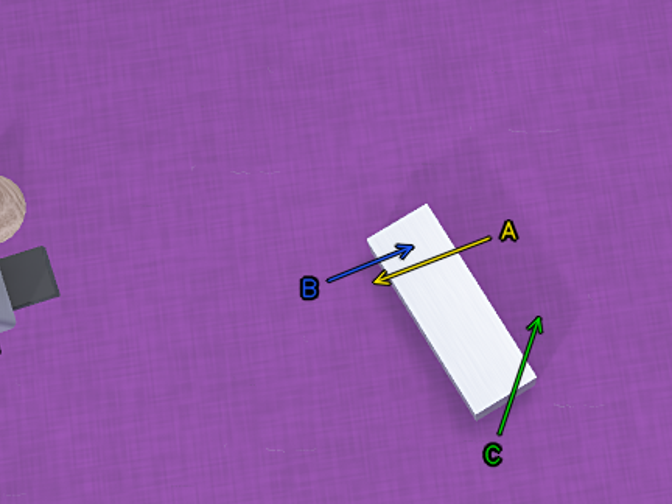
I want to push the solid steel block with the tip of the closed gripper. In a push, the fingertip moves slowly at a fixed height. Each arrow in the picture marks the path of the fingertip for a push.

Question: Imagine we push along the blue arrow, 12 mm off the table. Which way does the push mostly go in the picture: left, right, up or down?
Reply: right

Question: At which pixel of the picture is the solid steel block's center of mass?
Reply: (451, 312)

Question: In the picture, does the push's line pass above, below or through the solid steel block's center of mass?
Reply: Above it

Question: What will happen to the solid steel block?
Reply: It slides, and turns clockwise by about 20° (seen from above).
